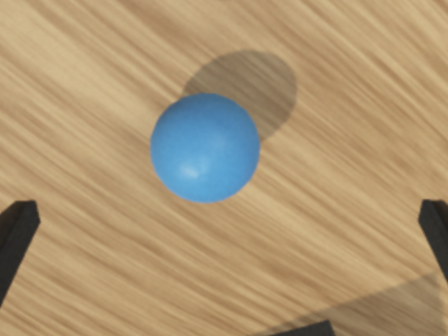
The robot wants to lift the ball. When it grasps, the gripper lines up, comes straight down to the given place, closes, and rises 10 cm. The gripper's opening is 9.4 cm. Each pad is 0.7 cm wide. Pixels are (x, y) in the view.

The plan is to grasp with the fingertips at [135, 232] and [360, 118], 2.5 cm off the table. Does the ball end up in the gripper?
No.
